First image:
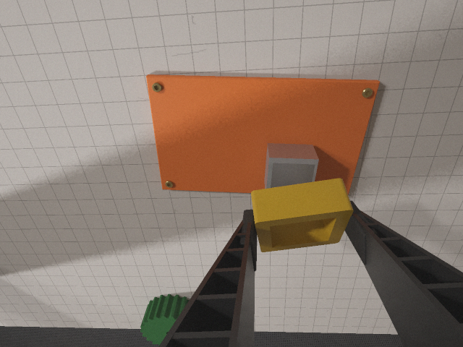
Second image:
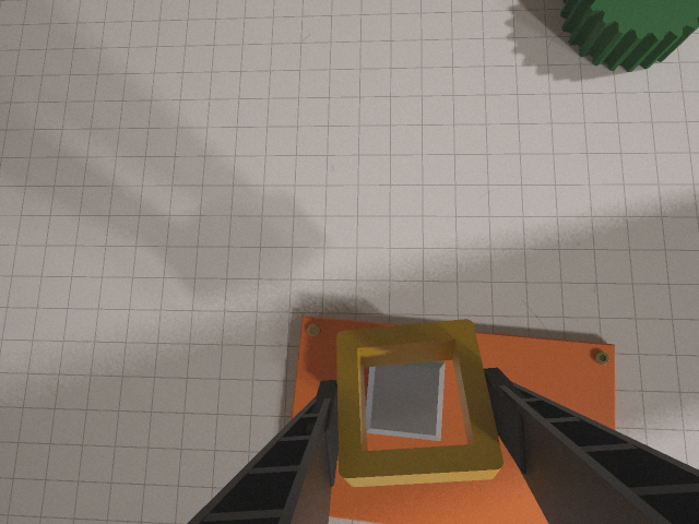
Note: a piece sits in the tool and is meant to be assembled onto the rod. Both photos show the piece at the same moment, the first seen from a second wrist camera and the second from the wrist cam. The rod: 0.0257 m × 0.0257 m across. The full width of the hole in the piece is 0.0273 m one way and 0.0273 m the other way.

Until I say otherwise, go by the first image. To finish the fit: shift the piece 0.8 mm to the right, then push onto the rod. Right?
No. Swing the piece's tail end 26° toward the viewer, pivoting on its leading end. Roll it 10° clockwise, as seen from its tail end. Then make that move, and guide it straight on.
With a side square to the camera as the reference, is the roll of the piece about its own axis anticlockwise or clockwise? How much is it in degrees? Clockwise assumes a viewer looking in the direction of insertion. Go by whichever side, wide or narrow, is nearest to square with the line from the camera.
7° clockwise
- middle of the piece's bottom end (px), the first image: [294, 204]
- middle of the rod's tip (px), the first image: [291, 181]
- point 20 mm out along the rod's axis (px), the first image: [296, 204]
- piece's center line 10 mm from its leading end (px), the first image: [299, 223]
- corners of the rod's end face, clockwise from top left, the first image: [272, 162], [315, 164], [308, 198], [269, 196]
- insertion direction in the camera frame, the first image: [0.06, -0.53, 0.85]
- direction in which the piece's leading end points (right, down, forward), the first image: [-0.08, -0.83, 0.55]
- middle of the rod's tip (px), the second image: [405, 398]
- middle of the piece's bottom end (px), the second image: [412, 408]
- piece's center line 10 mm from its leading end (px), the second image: [411, 397]
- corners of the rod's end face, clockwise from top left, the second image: [375, 362], [439, 368], [435, 435], [370, 428]
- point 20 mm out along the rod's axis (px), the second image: [409, 408]
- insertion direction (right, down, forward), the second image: [0.06, 0.17, 0.98]
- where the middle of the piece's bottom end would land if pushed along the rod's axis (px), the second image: [407, 398]
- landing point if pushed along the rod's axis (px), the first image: [289, 181]
